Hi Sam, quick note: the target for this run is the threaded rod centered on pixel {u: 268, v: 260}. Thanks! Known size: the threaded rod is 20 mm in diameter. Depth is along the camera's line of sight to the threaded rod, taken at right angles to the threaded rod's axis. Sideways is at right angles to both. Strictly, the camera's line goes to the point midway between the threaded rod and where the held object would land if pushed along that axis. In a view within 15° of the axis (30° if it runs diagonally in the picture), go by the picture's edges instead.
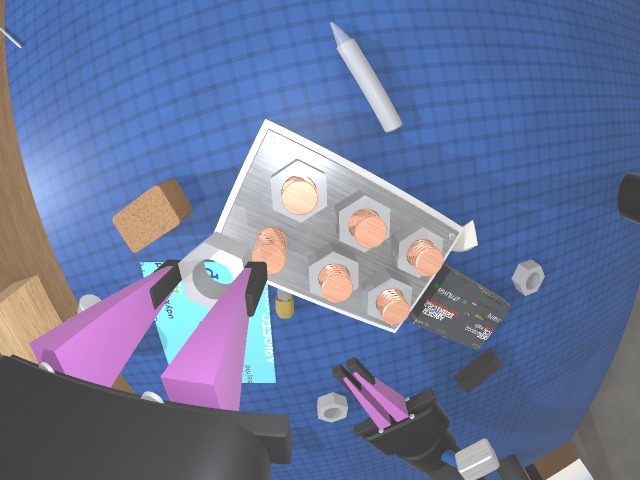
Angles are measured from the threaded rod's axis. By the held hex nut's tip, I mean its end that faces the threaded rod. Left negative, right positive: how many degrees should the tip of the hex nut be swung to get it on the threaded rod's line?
-6°
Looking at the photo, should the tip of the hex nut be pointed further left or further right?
It should be pointed further left.
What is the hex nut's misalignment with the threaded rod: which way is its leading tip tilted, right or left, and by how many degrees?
Right, 6 degrees
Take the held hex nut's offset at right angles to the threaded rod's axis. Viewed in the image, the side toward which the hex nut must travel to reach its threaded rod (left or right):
Right
